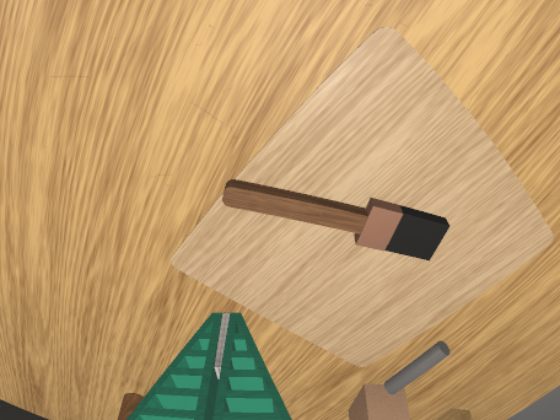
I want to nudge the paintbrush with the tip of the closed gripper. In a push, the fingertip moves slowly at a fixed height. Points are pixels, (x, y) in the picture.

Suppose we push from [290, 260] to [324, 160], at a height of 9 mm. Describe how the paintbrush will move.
It slides, and turns clockwise by about 35° (seen from above).
